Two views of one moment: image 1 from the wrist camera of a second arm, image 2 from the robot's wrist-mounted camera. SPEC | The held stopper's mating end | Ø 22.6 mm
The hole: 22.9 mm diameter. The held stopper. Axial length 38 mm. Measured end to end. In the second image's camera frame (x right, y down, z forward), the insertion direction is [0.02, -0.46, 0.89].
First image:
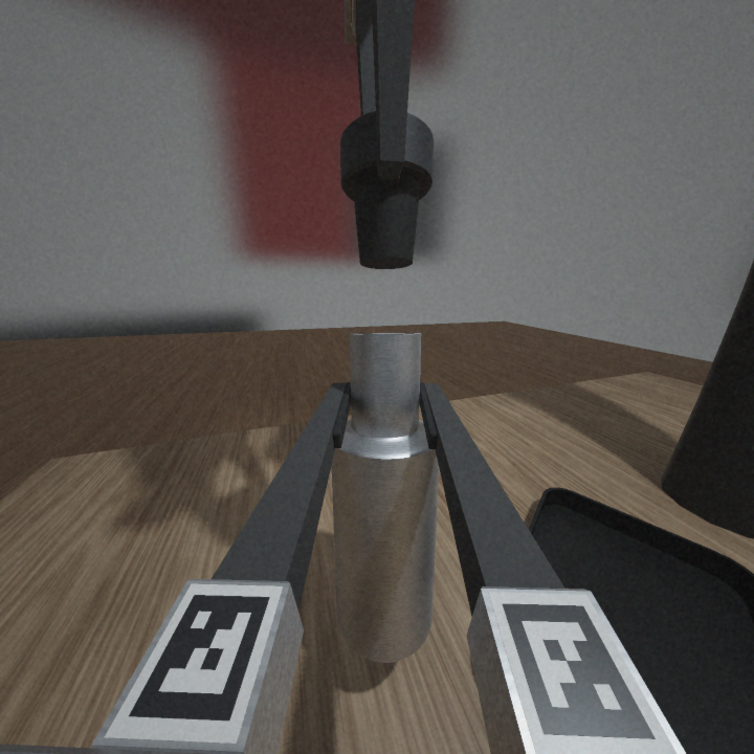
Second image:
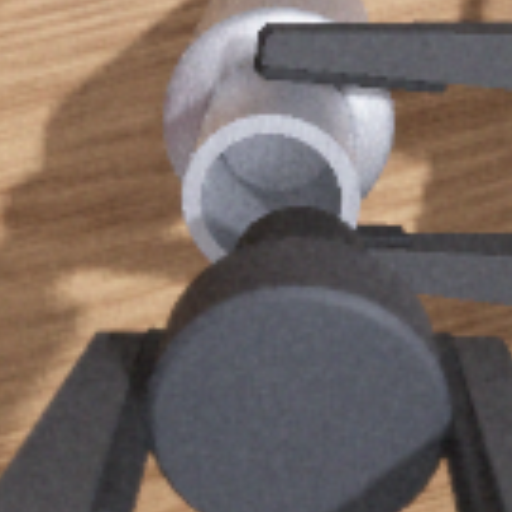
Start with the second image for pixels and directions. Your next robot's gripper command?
Shift the held stopper 4.9 mm to the left. Then guide it straight in.
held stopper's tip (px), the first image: (386, 263)
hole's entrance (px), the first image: (385, 333)
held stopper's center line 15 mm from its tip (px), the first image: (386, 219)
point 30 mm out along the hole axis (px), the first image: (385, 254)
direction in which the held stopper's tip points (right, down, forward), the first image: [0.00, 0.98, 0.18]
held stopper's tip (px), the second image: (299, 272)
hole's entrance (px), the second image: (270, 202)
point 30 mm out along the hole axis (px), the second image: (263, 283)
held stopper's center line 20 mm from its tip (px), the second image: (298, 343)
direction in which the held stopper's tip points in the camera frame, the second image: [0.02, -0.46, 0.89]
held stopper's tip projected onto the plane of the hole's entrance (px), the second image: (301, 205)
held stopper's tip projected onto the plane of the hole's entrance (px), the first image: (385, 334)

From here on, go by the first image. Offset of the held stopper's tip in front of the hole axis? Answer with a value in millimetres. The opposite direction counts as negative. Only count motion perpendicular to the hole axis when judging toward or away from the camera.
4.9

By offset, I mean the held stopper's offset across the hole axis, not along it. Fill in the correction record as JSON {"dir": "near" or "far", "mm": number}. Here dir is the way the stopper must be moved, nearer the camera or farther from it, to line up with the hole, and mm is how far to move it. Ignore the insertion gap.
{"dir": "far", "mm": 4.9}
